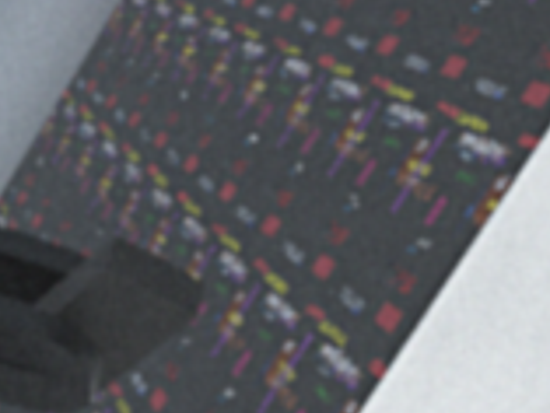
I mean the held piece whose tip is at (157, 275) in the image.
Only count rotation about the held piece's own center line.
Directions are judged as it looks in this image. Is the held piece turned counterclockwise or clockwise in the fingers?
counterclockwise

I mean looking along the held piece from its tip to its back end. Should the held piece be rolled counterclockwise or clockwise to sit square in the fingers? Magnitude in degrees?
6 degrees clockwise
